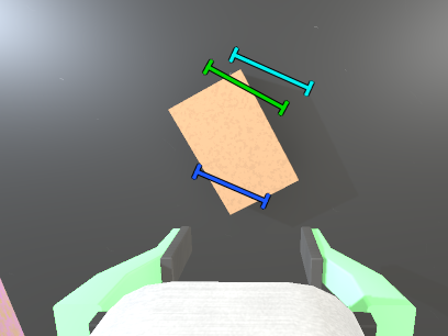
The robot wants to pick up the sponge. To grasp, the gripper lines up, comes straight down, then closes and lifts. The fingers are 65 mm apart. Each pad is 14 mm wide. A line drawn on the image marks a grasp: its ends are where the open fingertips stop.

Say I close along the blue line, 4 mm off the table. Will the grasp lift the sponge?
No.
